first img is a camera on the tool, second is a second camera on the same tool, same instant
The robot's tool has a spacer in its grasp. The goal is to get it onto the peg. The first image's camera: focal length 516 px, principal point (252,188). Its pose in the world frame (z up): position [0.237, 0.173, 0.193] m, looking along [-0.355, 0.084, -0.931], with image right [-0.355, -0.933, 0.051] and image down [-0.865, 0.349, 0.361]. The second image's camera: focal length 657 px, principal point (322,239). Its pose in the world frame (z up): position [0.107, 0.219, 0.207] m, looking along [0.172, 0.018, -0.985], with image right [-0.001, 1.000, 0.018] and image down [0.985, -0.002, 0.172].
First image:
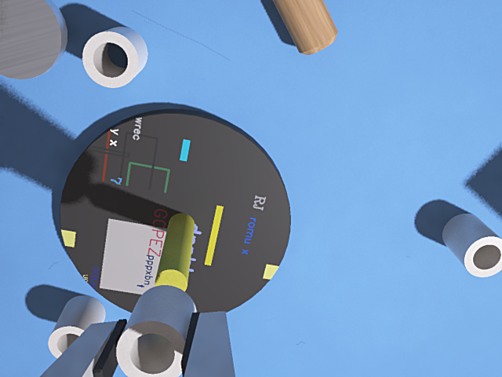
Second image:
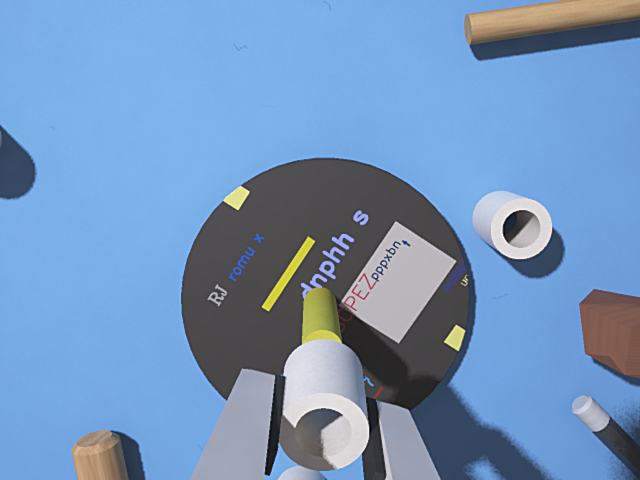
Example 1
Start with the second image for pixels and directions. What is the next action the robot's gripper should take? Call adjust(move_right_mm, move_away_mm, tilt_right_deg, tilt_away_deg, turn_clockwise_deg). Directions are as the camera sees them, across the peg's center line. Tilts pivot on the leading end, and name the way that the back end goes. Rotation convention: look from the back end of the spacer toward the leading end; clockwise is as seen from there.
adjust(0.1, 0.0, 1, -9, 0)
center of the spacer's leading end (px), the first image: (165,313)
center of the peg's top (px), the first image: (171,283)
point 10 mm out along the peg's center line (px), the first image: (167,301)
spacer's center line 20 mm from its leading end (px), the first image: (153,349)
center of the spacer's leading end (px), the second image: (323,374)
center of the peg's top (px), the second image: (322,349)
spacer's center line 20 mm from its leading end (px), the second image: (323,426)
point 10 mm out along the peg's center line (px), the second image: (323,364)
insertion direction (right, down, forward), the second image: [-0.02, -0.17, 0.98]
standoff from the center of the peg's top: 16.0 mm
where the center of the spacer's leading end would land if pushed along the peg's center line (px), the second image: (322,349)
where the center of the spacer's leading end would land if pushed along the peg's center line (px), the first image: (171,283)

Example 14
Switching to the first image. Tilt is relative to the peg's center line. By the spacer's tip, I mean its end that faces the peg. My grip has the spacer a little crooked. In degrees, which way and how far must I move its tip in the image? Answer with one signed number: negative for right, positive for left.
4.0°
